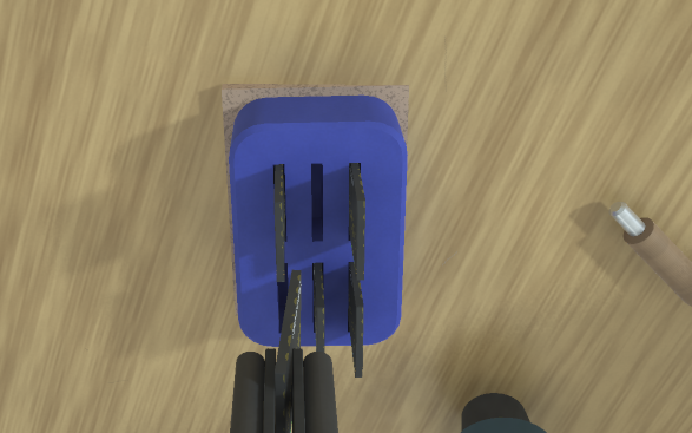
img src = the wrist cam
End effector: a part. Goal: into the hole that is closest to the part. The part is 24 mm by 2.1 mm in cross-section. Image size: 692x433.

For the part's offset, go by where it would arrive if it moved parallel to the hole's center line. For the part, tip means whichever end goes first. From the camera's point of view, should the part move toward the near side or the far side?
Toward the near side.
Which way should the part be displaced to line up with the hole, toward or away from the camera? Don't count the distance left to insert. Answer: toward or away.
toward
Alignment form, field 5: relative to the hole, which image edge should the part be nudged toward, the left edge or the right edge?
Right edge
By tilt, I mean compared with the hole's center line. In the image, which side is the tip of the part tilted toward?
Right
